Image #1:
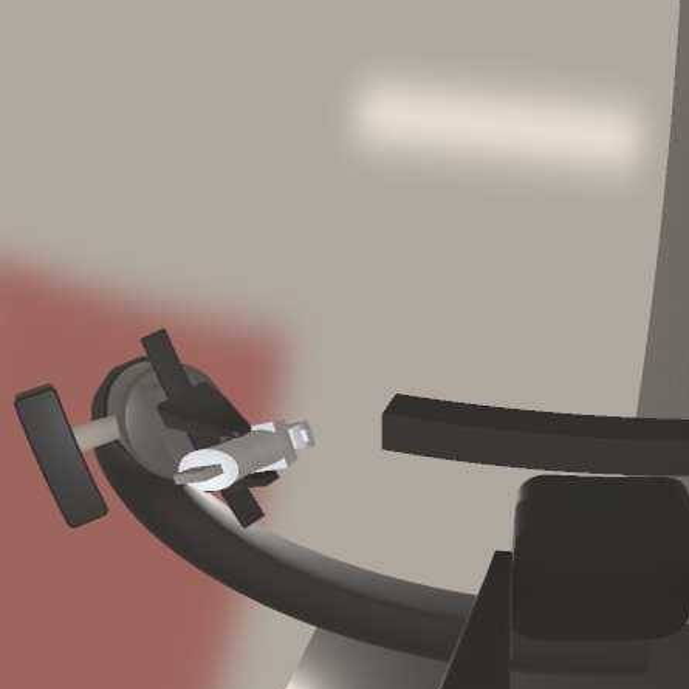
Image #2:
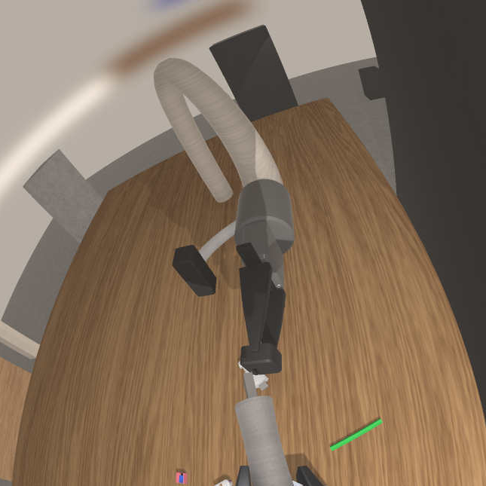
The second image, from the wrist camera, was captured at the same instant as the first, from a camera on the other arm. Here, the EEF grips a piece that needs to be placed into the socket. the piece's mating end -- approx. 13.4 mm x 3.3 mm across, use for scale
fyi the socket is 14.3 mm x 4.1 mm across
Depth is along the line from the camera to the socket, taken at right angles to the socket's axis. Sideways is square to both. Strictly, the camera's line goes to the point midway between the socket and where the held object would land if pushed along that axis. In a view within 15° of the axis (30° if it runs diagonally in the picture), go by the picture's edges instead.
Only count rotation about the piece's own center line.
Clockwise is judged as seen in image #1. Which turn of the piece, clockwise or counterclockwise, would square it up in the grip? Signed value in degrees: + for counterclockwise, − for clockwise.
4
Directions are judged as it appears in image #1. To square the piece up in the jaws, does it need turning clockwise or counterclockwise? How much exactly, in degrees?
4° counterclockwise
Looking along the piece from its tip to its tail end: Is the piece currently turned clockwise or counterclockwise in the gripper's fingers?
Clockwise
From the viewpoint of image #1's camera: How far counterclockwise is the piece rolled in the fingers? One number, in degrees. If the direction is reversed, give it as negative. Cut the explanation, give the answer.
-4
